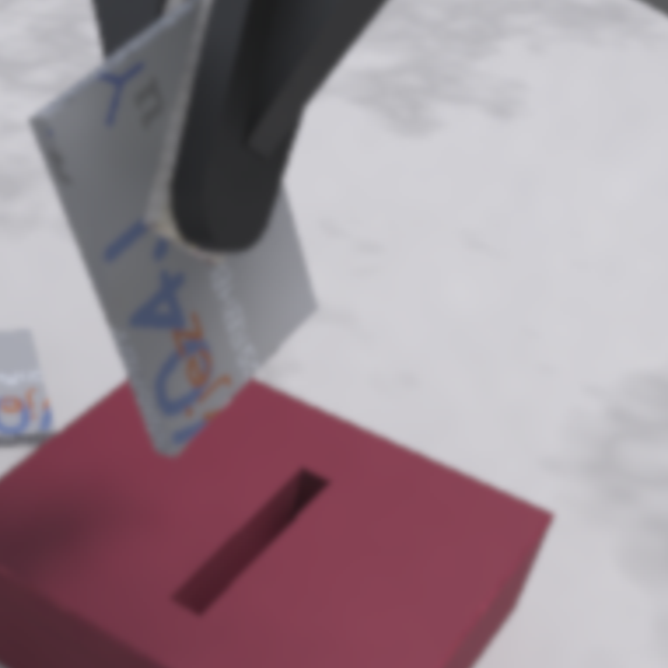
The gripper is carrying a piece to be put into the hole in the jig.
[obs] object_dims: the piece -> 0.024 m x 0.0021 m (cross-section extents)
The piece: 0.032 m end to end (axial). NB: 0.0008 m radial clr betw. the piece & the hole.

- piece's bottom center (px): (241, 379)
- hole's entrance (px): (254, 536)
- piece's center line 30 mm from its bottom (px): (141, 69)
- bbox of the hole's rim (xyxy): [168, 466, 332, 617]
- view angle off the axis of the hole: 47°
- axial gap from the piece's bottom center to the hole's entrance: 18.8 mm
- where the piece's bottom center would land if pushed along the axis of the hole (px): (219, 525)
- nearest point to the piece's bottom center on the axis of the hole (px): (281, 390)

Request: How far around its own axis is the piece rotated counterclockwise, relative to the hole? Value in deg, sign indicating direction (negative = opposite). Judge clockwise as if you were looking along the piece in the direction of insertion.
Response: -2

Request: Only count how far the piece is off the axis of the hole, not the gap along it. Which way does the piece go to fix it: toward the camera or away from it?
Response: Toward the camera, 0.9 mm.

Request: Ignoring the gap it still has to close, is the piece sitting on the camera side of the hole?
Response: No

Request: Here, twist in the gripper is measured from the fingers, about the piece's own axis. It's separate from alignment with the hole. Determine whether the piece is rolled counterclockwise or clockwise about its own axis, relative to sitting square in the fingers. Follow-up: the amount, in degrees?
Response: 0°

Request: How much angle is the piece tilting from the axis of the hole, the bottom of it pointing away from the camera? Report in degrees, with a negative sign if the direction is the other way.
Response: -2

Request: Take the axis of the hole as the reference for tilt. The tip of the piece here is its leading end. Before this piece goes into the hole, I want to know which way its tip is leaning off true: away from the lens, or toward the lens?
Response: Toward the lens
